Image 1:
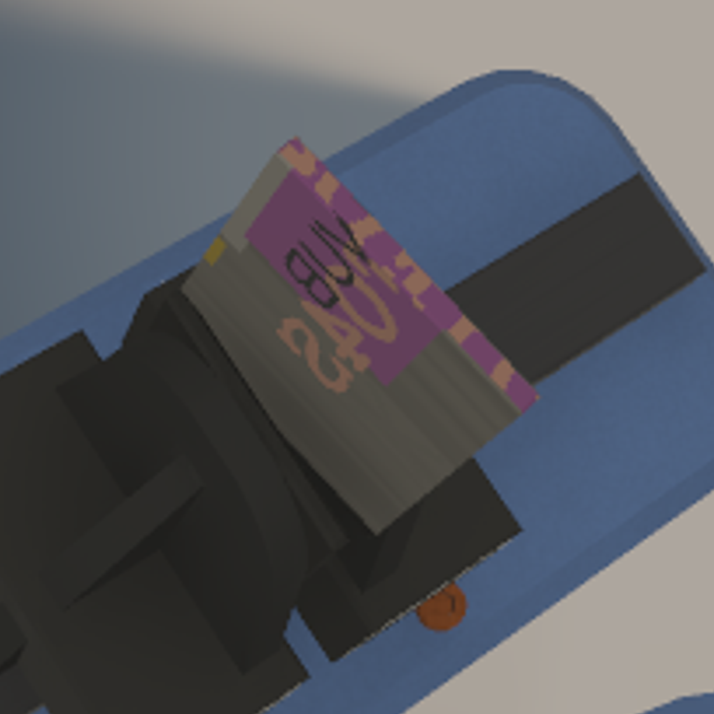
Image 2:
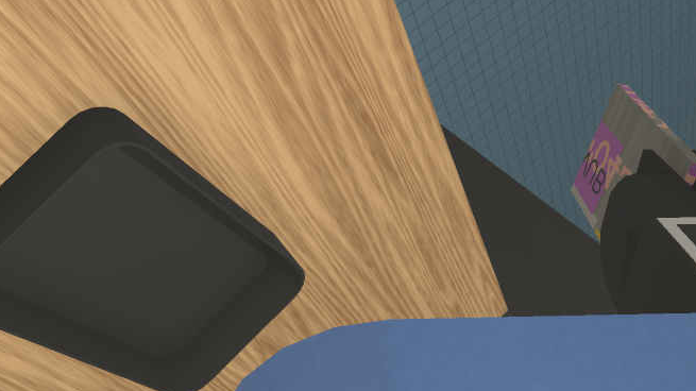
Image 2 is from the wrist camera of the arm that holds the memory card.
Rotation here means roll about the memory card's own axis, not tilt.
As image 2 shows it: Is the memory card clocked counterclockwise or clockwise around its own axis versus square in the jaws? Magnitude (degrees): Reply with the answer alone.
Clockwise, 10.1°
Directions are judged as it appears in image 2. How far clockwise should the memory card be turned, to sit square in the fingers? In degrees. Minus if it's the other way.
-10.1
